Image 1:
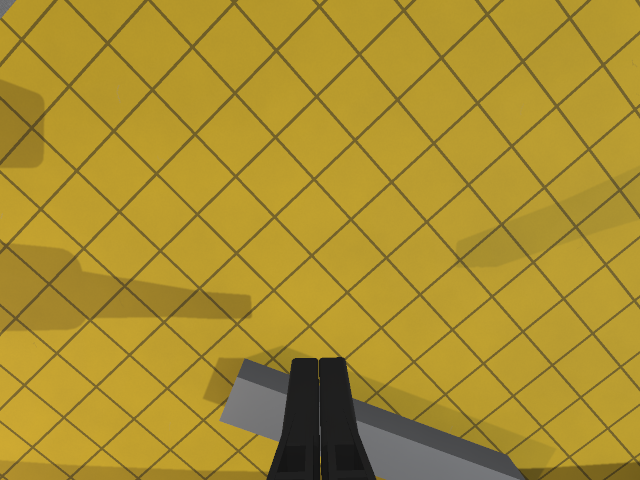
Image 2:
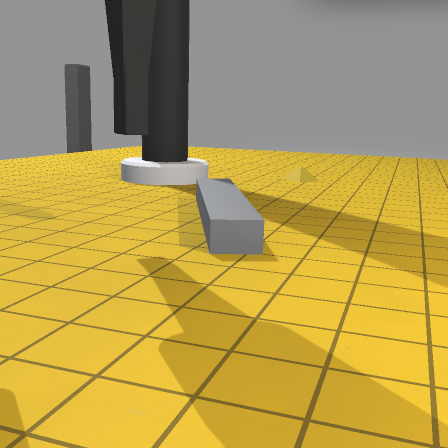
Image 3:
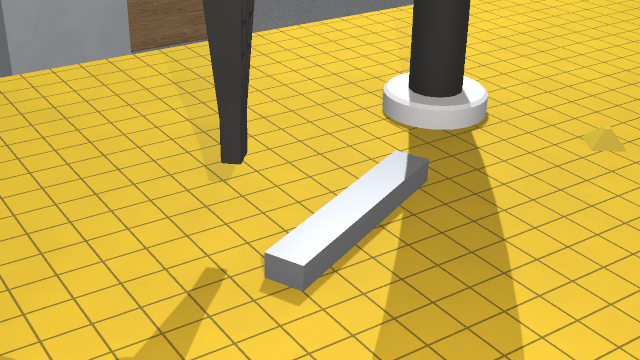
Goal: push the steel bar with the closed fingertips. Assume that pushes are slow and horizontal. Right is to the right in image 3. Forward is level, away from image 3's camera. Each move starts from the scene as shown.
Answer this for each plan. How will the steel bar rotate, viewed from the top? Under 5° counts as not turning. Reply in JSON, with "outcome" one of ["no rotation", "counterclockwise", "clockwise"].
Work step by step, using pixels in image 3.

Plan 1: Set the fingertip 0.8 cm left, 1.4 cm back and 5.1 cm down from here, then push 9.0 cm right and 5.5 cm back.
Center of mass: (354, 212)
Path: (221, 240) to (370, 293)
Looking along the push, its line passes 7.3 cm right of the center of mass.
Pushing on the right turns it counterclockwise.
Answer: {"outcome": "counterclockwise"}

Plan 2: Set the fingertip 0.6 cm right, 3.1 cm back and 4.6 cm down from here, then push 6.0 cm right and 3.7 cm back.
Center of mass: (354, 212)
Path: (241, 249) to (342, 284)
Looking along the push, its line passes 8.0 cm right of the center of mass.
Pushing on the right turns it counterclockwise.
Answer: {"outcome": "counterclockwise"}
